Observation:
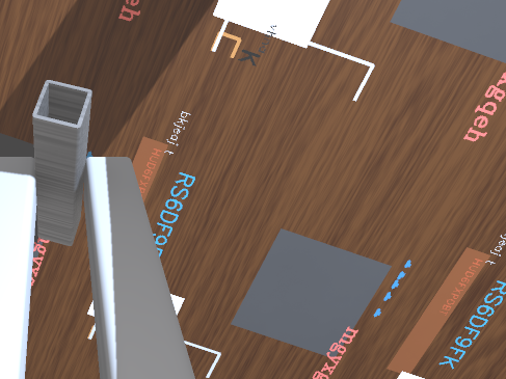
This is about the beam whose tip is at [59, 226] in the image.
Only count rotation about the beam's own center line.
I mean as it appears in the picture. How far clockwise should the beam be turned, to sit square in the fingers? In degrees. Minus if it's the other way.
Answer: -17
